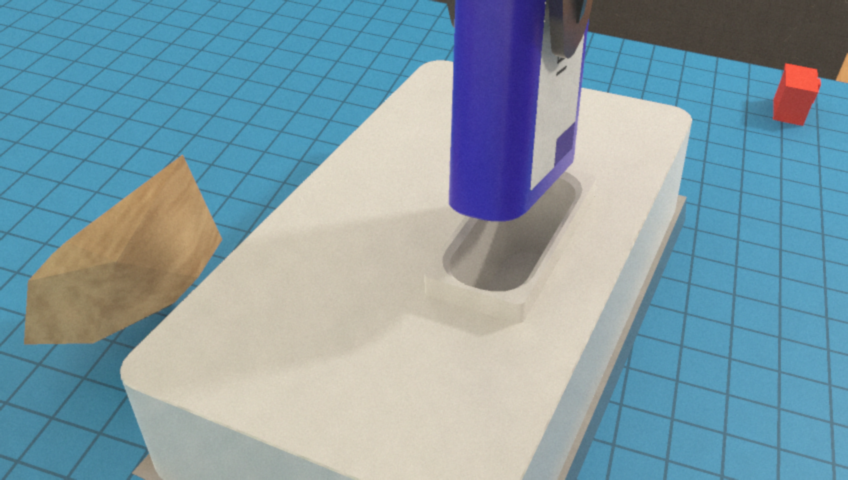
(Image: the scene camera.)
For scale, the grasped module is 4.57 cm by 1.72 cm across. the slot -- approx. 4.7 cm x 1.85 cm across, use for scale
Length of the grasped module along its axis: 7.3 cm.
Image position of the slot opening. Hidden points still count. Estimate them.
[515, 222]

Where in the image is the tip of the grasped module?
[514, 181]

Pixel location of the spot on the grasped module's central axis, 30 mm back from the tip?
[524, 51]

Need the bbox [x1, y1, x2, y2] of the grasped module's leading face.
[452, 149, 570, 221]

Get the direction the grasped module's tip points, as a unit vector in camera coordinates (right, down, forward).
[-0.02, 0.89, 0.45]

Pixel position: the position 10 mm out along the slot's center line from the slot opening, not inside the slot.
[517, 187]

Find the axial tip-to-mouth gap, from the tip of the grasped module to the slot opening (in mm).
11.8 mm

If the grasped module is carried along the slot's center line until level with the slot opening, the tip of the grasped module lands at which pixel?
[513, 222]

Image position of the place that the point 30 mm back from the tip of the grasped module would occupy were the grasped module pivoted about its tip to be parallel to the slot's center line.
[519, 62]

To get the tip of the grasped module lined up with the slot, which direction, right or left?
right

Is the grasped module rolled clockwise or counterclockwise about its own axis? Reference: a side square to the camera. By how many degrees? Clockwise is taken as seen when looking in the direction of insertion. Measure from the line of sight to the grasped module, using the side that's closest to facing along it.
clockwise, 19°

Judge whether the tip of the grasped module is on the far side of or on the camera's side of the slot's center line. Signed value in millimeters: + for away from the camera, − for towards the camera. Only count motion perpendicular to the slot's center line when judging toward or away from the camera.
-0.1

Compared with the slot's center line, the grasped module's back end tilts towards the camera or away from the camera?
away

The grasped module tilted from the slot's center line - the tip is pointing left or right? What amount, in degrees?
left, 2°

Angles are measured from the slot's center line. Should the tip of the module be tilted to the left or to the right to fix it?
The tip should be tilted to the right.

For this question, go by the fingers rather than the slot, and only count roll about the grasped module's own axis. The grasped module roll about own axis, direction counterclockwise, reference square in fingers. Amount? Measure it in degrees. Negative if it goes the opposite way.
0

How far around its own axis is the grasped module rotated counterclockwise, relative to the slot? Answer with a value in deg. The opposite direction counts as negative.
0

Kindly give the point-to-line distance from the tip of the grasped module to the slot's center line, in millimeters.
0.6 mm
